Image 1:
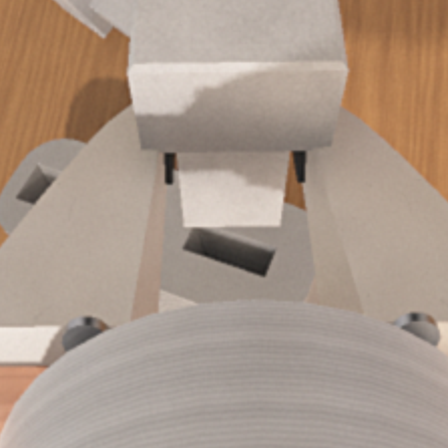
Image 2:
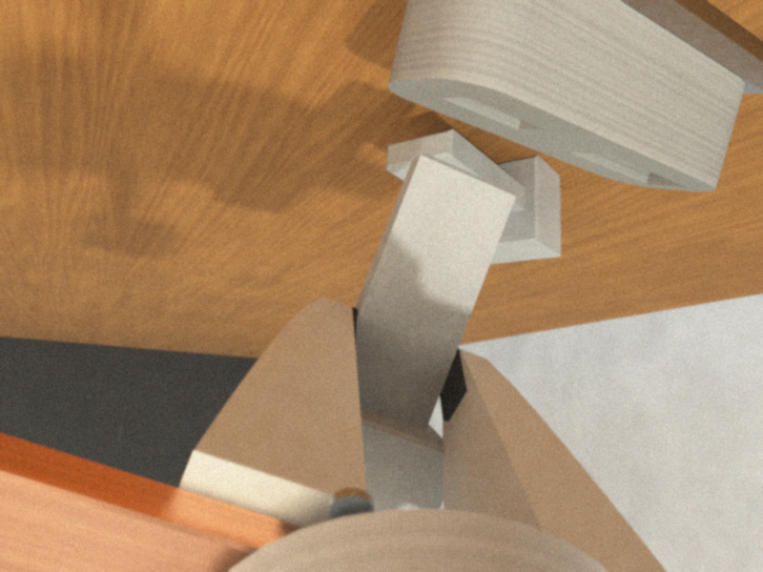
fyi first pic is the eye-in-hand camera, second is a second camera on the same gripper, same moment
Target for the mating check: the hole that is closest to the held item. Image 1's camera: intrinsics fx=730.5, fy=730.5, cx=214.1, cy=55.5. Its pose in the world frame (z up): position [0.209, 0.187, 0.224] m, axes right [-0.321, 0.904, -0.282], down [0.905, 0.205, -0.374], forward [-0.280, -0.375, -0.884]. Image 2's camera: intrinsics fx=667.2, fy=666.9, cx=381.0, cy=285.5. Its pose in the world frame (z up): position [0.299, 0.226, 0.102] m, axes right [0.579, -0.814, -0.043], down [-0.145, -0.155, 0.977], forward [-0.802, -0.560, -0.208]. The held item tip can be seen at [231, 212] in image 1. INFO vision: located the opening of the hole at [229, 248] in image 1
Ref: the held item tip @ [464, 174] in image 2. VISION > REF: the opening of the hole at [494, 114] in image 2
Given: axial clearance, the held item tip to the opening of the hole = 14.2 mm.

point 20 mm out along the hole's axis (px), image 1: [217, 210]
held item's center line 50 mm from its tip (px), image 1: [233, 101]
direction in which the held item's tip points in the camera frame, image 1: [0.01, 0.61, 0.79]
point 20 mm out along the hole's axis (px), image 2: [472, 201]
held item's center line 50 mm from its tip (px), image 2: [386, 377]
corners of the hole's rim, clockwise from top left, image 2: [441, 98], [467, 96], [545, 129], [518, 129]
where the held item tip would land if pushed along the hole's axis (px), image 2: [480, 112]
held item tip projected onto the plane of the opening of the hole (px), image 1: [238, 238]

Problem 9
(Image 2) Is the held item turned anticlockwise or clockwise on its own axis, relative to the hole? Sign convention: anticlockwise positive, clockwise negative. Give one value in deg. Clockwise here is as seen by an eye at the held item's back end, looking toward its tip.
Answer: 23.9

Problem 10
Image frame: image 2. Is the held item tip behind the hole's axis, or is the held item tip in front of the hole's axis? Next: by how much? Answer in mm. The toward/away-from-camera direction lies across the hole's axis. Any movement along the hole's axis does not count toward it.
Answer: behind, 2 mm

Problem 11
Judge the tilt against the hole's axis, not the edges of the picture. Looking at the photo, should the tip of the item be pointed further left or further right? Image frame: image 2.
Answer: It should be pointed further left.

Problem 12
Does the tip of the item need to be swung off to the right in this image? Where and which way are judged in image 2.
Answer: No.

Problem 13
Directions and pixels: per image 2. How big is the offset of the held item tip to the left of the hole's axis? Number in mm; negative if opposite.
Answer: 3

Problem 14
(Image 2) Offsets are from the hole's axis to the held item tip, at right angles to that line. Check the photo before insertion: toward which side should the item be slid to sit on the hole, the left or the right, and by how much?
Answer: The right, 3 mm

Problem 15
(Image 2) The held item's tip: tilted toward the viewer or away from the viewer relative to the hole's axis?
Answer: away
